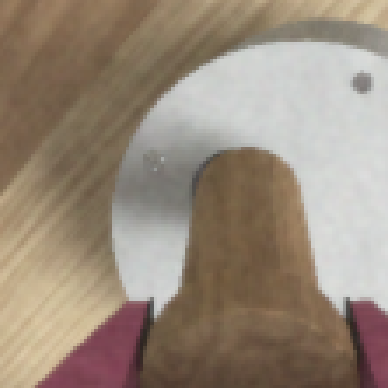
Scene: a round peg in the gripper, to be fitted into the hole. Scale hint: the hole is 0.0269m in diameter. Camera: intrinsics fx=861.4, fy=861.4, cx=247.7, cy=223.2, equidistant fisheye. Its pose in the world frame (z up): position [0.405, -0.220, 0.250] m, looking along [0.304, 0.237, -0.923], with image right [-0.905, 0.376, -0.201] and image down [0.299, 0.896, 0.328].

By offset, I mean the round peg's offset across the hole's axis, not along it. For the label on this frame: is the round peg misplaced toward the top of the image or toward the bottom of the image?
Top

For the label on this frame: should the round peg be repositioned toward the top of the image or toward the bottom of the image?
Bottom

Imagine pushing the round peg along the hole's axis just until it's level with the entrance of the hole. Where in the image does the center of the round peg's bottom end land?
[252, 192]

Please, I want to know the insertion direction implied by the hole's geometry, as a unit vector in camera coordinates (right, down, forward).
[0.20, -0.33, 0.92]

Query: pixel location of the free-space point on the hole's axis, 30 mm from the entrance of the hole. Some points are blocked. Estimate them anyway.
[212, 239]

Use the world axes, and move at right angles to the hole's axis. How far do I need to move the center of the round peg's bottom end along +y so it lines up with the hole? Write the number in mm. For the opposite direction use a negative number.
0.7

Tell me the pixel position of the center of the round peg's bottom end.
[248, 198]

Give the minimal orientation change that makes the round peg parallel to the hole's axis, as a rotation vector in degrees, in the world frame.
[5, 11, 0]

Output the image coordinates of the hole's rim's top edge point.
[239, 148]

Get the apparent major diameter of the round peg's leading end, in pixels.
105

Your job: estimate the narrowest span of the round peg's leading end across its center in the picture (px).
99

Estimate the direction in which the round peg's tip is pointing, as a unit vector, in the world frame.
[0.18, -0.09, -0.98]

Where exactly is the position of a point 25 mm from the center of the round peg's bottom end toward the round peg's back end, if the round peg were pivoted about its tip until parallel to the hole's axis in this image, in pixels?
[226, 231]

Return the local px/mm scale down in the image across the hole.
3.7

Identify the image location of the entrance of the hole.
[240, 199]

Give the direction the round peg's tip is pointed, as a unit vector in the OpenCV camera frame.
[0.00, -0.34, 0.94]

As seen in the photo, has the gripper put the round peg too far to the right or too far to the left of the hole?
It has put it too far to the right.

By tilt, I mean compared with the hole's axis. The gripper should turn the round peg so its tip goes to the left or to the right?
So the tip goes to the right.

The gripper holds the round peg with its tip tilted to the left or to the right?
The tip is tilted to the left.

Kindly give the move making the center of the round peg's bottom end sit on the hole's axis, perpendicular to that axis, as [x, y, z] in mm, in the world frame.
[3.9, 0.7, 0.0]
